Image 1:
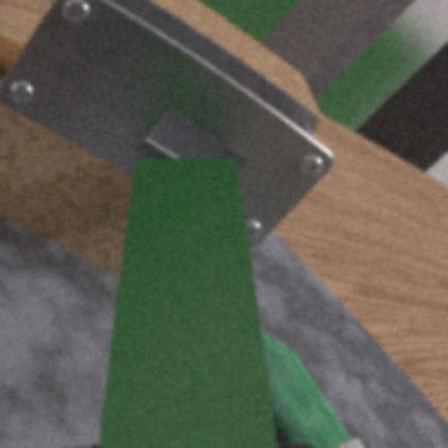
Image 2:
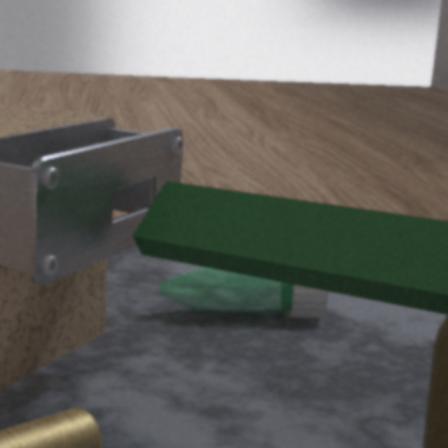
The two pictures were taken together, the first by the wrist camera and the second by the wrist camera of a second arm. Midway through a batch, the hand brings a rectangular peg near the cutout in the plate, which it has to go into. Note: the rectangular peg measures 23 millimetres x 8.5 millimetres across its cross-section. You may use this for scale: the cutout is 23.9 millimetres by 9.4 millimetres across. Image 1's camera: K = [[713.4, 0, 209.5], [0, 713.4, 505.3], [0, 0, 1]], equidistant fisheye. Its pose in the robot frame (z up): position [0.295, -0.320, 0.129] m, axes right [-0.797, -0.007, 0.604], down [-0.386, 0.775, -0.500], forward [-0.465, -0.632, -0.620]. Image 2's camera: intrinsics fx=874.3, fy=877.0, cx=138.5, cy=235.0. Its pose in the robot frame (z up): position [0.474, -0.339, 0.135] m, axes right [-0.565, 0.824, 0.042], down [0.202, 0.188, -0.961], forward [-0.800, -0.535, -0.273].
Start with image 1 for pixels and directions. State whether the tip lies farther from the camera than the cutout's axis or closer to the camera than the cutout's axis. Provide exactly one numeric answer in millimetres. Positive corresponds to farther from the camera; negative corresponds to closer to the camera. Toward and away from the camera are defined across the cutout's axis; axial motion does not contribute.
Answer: 2.9

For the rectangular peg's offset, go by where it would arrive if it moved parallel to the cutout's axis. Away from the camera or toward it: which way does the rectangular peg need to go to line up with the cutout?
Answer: toward

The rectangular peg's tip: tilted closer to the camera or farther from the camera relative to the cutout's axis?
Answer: farther

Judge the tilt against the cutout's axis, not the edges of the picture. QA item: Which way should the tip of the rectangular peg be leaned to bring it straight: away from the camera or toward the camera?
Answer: The tip should be leaned 2° toward the camera.

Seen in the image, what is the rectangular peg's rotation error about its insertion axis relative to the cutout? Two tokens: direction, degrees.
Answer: anticlockwise 36
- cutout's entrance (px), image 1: [199, 150]
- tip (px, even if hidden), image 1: [186, 172]
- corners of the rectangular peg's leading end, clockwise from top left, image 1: [142, 161], [230, 160], [229, 183], [143, 184]
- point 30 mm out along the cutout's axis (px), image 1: [202, 207]
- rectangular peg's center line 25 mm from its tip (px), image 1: [186, 218]
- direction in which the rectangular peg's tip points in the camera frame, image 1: [-0.03, -0.77, 0.64]
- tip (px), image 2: [150, 216]
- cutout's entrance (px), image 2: [135, 199]
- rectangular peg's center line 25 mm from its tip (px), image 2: [223, 229]
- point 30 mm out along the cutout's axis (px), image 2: [222, 215]
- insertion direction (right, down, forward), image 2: [-0.85, -0.18, 0.50]
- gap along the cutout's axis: 6.3 mm
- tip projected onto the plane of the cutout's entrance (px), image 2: [133, 213]
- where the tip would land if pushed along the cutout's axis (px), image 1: [186, 161]
